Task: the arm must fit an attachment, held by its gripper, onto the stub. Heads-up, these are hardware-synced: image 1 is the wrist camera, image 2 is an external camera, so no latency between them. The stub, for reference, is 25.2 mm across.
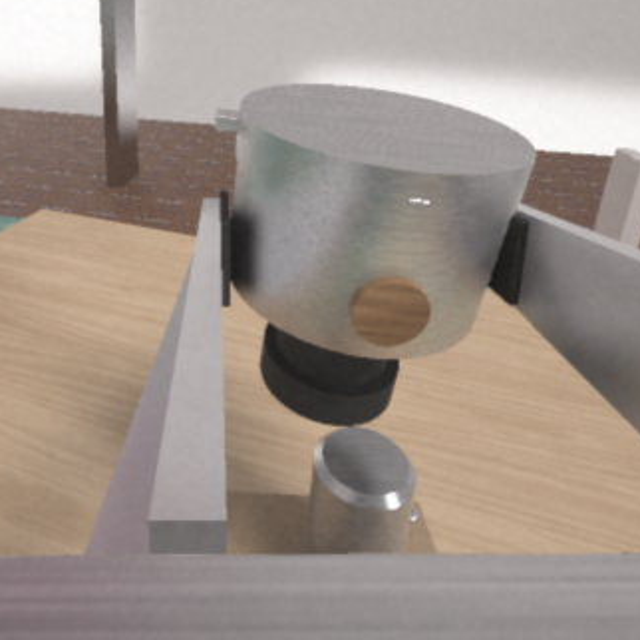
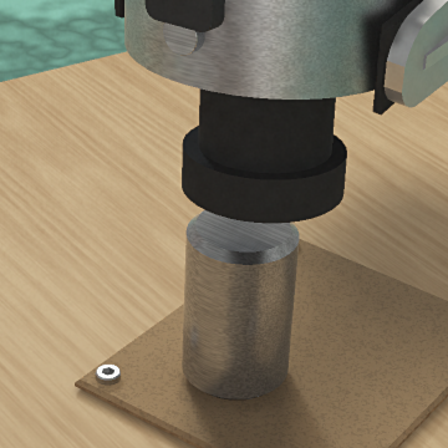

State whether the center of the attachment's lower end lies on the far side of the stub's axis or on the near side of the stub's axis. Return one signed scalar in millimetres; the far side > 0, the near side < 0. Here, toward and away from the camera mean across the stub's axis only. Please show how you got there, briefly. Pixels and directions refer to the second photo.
The second photo: lower end at [263, 188], stub at [243, 226]
The first photo: lower end at [324, 373], stub at [364, 458]
Let g be the gap along the axis, d the offset away from the second photo's camera, and s the offset to the right in the second photo
s ≈ 3.7 mm
In the second photo it looks 8.0 mm out along the axis: 0.85 g + 0.53 d = 8.0
In the first photo it looks 16.5 mm out along the axis: 0.72 g - 0.43 d - 0.54 s = 16.5
Solving: g = 17.7 mm, d = -13.3 mm
Answer: -13.3
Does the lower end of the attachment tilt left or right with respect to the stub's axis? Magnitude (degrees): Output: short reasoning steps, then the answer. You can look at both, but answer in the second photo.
Lower end at [263, 188]
30 mm back along its center line: [270, 49]
If it were straight, that would be at [272, 56]
The difference has a component of 1.9 px left
At about 5.12 px/mm, that's 1.9 / 5.12 = 0.4 mm
Its rear end leans asin(0.4 / 30) = 1° that way, so its lower end points right
Answer: 1° right
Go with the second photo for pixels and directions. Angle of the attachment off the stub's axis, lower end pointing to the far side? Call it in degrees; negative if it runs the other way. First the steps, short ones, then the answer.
If it were straight, the attachment would be seen about 60° from end-on
It's seen about 66° from end-on
Its rear end leans 66 - 60 = 6° to the far side, so its lower end points to the near side
Answer: -6
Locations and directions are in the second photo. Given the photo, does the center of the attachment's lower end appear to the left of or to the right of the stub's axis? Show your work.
Lower end at [263, 188], stub at [243, 226]
Gap along the axis ≈ 17.7 mm
Pushed straight on, it lands at [258, 259]
Its miss has a component of 16.9 px right
Scale that way ≈ 4.6 px/mm
Offset = 16.9 / 4.6 = 3.7 mm
Answer: Right
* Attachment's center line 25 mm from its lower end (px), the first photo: [342, 292]
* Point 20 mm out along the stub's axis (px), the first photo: [374, 393]
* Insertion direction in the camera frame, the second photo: [-0.10, 0.82, 0.56]
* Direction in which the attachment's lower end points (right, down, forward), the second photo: [-0.09, 0.88, 0.47]
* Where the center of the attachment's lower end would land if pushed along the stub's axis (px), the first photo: [318, 428]
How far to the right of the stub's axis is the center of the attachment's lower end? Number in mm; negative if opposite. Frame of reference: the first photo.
-12.3
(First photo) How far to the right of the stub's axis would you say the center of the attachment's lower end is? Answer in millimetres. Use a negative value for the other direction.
-12.3
